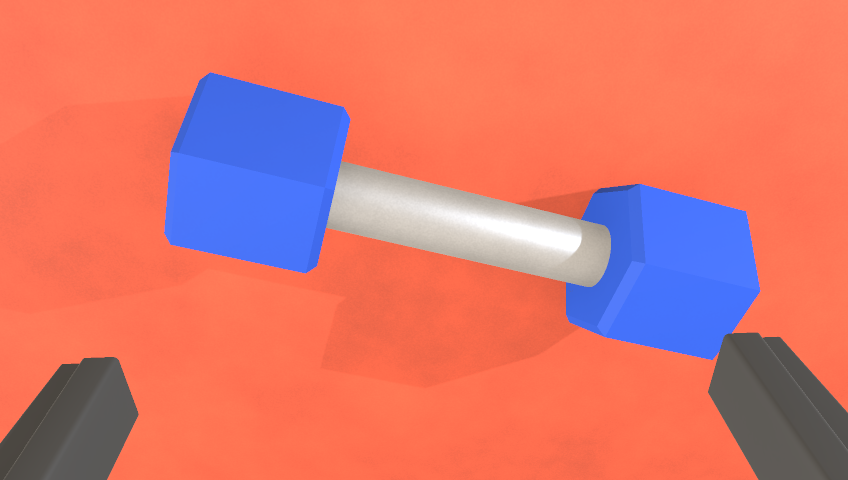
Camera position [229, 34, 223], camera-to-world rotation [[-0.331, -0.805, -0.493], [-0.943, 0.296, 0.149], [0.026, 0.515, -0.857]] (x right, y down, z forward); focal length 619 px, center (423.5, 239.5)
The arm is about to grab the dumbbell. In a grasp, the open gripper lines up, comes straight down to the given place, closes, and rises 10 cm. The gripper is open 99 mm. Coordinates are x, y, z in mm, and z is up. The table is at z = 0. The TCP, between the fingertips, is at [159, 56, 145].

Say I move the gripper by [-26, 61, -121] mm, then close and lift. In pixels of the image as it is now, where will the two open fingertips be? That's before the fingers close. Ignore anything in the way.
[149, 244] and [415, 234]

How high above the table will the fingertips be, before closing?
24 mm

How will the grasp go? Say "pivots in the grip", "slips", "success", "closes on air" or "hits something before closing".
hits something before closing
